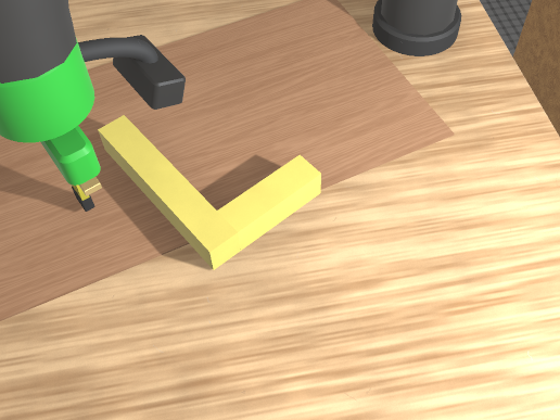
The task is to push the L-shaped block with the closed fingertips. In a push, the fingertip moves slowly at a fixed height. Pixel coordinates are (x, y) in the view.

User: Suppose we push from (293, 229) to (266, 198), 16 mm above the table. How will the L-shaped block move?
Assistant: It slides, and turns counterclockwise by about 10° (seen from above).
